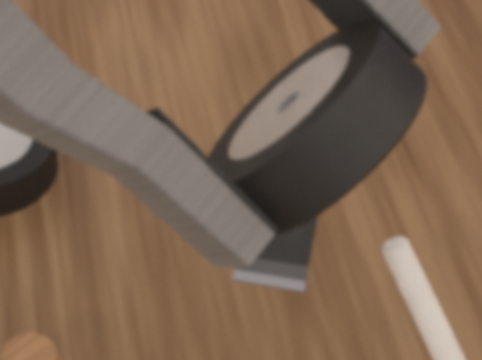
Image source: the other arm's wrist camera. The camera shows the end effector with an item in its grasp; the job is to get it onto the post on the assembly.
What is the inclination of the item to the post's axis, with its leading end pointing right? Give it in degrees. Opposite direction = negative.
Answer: 18
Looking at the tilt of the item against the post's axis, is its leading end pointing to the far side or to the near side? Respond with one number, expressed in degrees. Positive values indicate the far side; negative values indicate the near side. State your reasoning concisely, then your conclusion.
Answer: If it were straight, the item would be seen about 81° from end-on
It's seen about 72° from end-on
Its tail end leans 81 - 72 = 9° to the near side, so its leading end points to the far side
Final answer: 9
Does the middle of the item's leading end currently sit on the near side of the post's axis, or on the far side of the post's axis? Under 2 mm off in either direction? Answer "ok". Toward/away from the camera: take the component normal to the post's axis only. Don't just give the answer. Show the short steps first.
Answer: Leading end at [336, 152], post at [392, 240]
Gap along the axis ≈ 21.9 mm
Pushed straight on, it lands at [383, 249]
Its miss has a component of 4.6 px to the near side
Scale that way ≈ 1.14 px/mm
Offset = 4.6 / 1.14 = 4.0 mm
Final answer: Near side
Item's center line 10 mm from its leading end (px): [303, 118]
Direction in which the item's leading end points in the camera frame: [0.70, 0.71, 0.08]
